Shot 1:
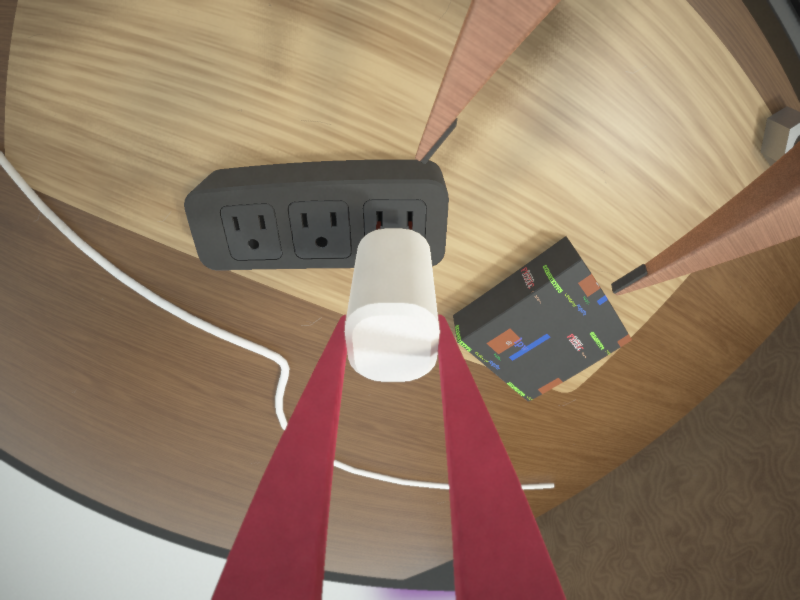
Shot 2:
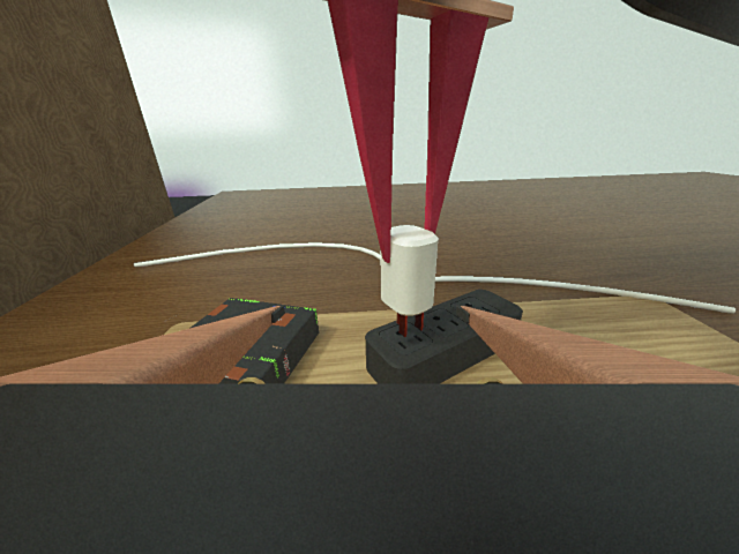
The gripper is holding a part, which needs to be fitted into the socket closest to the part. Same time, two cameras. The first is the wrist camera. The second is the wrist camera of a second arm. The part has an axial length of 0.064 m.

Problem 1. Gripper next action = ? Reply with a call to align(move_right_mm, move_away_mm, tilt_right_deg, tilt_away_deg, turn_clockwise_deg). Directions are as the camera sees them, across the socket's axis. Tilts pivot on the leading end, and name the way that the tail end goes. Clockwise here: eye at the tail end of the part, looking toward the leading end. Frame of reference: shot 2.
align(0.0, -0.1, 0, 0, 0)
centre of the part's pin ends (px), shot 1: x=394, y=238
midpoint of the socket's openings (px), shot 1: x=394, y=229
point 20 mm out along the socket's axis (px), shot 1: x=394, y=254
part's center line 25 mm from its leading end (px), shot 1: x=393, y=273
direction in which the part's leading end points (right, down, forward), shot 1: [0.00, -0.62, 0.78]
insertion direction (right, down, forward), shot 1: [0.00, -0.62, 0.79]
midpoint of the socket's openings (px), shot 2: x=405, y=337
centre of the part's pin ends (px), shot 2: x=405, y=327
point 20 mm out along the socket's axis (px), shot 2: x=406, y=311
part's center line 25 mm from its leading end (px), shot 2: x=406, y=293
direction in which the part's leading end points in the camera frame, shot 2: [0.02, 0.90, 0.44]
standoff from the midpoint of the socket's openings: 8 mm
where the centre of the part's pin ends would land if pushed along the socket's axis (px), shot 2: x=405, y=337
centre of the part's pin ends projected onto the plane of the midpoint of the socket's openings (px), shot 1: x=394, y=230
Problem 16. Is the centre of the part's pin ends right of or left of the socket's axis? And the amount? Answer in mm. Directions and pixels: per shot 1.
0 mm
